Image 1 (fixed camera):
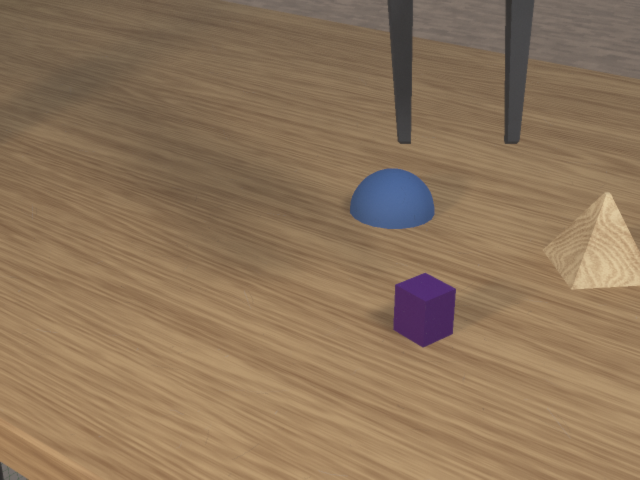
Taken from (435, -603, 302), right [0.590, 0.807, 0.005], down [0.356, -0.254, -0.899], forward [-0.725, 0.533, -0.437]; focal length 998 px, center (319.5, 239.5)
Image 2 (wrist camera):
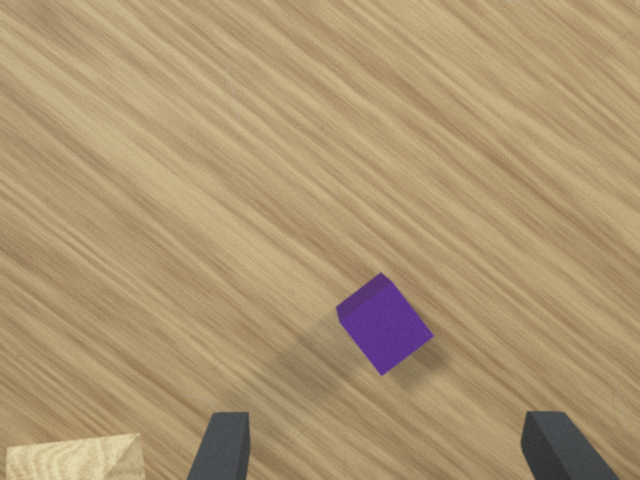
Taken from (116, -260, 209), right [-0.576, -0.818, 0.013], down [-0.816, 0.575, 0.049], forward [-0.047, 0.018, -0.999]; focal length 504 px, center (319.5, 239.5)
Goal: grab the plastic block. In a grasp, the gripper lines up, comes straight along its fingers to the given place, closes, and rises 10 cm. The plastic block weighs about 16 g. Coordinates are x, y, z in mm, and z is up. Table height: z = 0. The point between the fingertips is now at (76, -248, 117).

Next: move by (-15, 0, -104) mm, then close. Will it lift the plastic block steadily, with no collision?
No.

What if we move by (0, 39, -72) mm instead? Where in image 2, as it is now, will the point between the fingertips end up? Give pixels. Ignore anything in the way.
(257, 403)

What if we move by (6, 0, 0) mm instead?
(367, 400)

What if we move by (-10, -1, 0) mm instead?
(421, 469)
